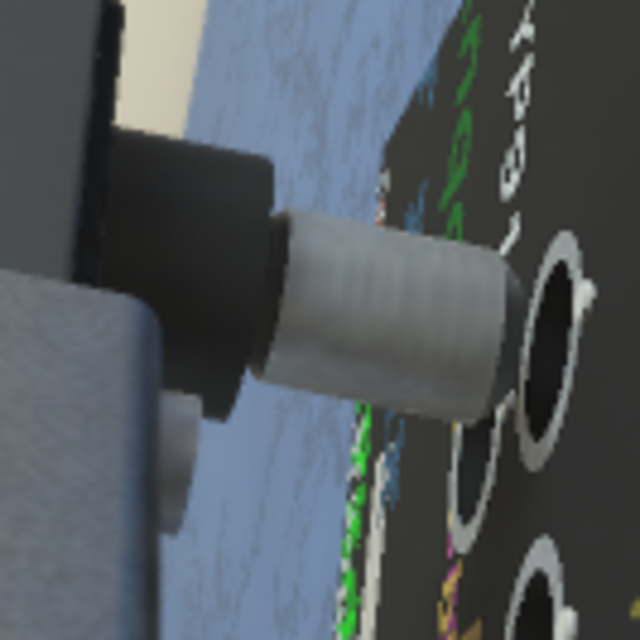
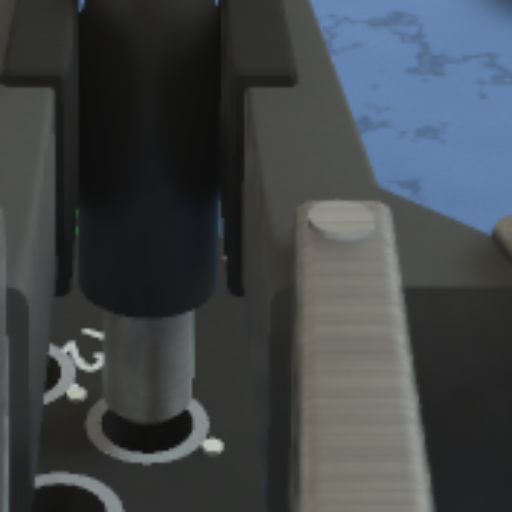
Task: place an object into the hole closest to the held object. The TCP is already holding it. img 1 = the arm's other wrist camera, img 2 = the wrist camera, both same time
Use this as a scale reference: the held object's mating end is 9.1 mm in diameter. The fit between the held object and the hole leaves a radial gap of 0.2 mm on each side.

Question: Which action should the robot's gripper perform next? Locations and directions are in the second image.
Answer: It's lined up and straight, so push it straight in.
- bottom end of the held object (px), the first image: (509, 342)
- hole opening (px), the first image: (549, 350)
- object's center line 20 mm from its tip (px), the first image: (133, 265)
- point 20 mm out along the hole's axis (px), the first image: (172, 273)
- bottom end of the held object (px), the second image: (147, 404)
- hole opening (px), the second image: (147, 423)
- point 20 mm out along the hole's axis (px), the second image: (147, 242)
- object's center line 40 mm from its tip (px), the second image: (149, 32)
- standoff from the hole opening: 2.1 mm
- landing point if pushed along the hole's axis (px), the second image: (147, 423)
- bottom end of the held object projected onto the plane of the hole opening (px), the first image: (549, 350)
